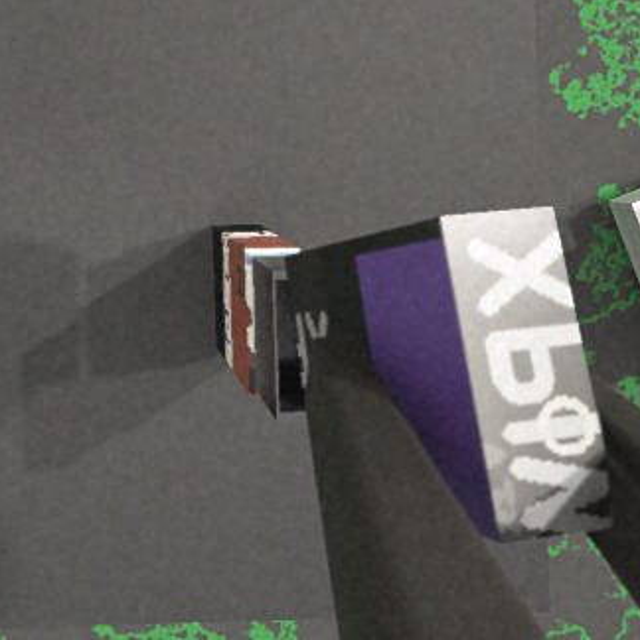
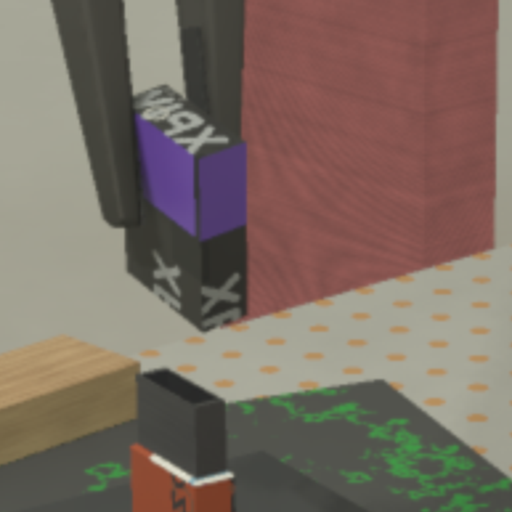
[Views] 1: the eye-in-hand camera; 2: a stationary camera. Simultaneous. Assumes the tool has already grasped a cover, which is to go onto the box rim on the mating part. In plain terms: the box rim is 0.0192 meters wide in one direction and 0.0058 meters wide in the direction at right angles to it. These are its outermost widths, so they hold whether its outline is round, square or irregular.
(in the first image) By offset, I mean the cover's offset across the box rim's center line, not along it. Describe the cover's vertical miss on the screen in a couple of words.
Too far up
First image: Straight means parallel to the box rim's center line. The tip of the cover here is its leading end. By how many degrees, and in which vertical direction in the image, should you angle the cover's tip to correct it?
13° up
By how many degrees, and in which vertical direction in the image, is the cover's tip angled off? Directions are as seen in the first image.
13° down
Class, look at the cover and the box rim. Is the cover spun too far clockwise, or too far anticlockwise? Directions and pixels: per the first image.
anticlockwise
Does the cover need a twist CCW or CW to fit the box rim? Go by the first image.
It needs a 3° twist CW.
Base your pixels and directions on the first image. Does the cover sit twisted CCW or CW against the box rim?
It sits twisted 3° CCW.
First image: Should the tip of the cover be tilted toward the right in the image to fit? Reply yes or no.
yes
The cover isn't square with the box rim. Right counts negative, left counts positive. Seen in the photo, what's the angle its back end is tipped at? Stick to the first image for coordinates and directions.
-7°
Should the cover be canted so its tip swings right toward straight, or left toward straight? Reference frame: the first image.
Right
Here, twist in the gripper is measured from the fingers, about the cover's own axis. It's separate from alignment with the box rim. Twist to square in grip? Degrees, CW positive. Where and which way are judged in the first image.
+8°
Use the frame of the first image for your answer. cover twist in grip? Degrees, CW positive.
-8°
